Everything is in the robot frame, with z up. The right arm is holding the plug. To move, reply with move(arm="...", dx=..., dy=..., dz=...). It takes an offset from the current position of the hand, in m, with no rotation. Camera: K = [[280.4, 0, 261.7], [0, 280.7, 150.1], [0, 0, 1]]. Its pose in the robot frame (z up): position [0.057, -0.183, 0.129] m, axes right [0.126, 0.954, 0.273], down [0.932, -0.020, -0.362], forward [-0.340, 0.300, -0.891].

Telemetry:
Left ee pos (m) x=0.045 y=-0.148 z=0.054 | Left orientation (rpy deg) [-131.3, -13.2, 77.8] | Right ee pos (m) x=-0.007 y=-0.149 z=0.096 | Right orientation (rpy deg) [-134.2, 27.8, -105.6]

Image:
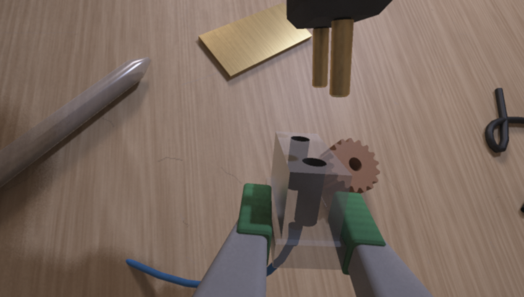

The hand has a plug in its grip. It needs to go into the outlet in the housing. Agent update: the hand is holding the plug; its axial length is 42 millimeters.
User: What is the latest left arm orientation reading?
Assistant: [-131.3, -13.2, 77.8]
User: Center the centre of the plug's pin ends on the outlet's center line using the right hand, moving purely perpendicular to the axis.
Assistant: move(arm="right", dx=0.000, dy=-0.004, dz=0.000)
